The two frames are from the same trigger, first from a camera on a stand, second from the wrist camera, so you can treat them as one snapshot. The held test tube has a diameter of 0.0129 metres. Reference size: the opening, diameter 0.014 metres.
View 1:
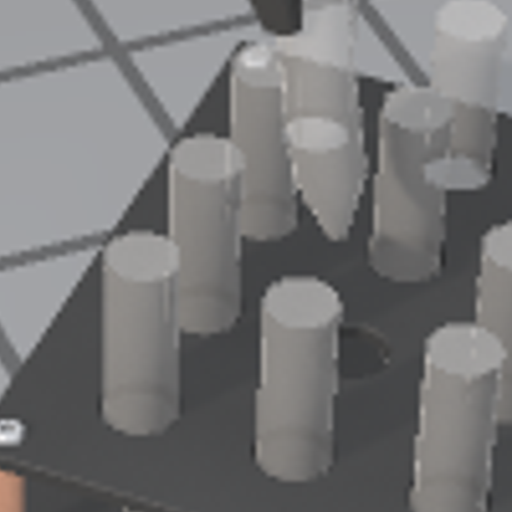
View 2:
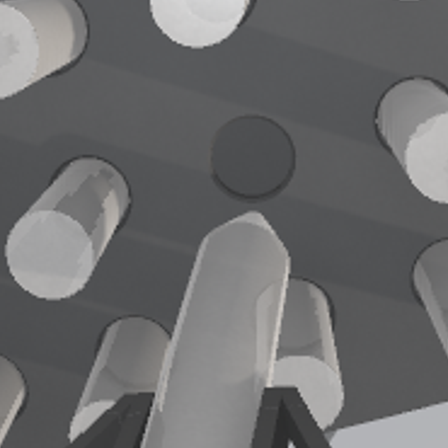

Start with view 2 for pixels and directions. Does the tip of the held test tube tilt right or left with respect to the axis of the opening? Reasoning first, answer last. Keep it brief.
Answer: Tip at (253, 220)
30 mm back along its center line: (225, 340)
If it were straight, that would be at (250, 282)
The difference has a component of 30.5 px left
At about 8.11 px/mm, that's 30.5 / 8.11 = 3.8 mm
Its rear end leans asin(3.8 / 30) = 7° that way, so its tip points right
Final answer: Right

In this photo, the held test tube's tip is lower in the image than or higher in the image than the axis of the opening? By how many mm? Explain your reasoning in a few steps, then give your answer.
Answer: Tip at (253, 220), opening at (251, 159)
Gap along the axis ≈ 25.2 mm
Pushed straight in, it lands at (255, 184)
Its miss has a component of 25.1 px down in the image
Scale that way ≈ 5.77 px/mm
Offset = 25.1 / 5.77 = 4.4 mm
Final answer: Lower, 4.4 mm

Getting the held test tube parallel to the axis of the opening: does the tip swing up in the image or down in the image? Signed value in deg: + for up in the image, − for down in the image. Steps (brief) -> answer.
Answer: Tip at (253, 220)
30 mm back along its center line: (225, 340)
If it were straight, that would be at (250, 282)
The difference has a component of 60.0 px down in the image
At about 7.77 px/mm, that's 60.0 / 7.77 = 7.7 mm
Its rear end leans asin(7.7 / 30) = 15° that way, so its tip points up in the image
Final answer: -15
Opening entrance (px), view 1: (351, 350)
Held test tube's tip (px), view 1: (336, 235)
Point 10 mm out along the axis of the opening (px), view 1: (354, 308)
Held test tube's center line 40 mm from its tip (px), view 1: (312, 24)
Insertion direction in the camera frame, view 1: [-0.06, 0.69, 0.72]
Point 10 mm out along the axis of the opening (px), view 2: (250, 171)
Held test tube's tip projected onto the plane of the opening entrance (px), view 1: (329, 342)

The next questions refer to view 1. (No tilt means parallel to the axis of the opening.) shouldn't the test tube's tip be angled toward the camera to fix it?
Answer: no
